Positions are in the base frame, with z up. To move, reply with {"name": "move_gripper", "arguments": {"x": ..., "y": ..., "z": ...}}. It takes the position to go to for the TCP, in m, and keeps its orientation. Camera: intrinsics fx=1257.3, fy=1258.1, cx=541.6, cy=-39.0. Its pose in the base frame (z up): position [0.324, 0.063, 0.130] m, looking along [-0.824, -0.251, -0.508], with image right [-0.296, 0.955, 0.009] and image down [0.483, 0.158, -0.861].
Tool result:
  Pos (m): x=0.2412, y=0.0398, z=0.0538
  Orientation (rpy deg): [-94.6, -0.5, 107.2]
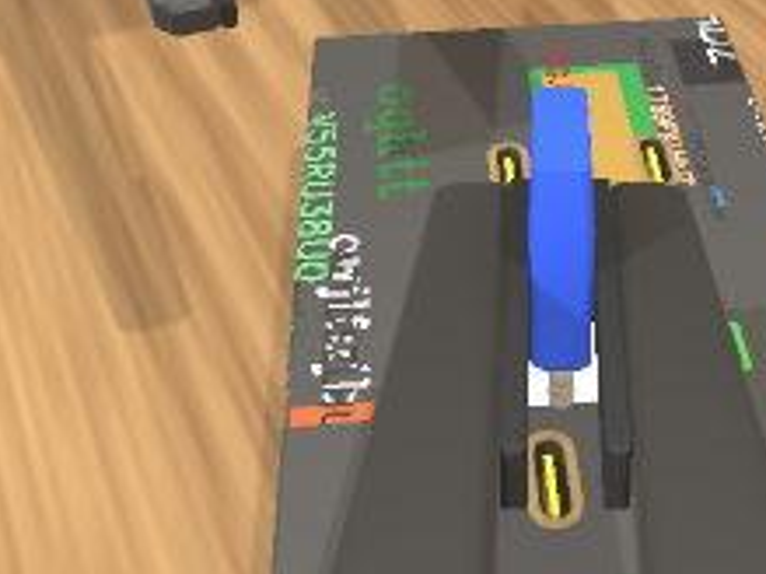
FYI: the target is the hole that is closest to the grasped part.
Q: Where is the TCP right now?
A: x=0.2412, y=0.0398, z=0.0538
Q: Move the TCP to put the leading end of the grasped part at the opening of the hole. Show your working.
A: Now at x=0.2412, y=0.0398, z=0.0538
Move by x=0.0004, y=-0.0005, z=-0.0143
x: 0.2412 + 0.0004 = 0.2416
y: 0.0398 - 0.0005 = 0.0393
z: 0.0538 - 0.0143 = 0.0395
Answer: {"name": "move_gripper", "arguments": {"x": 0.2416, "y": 0.0393, "z": 0.0395}}
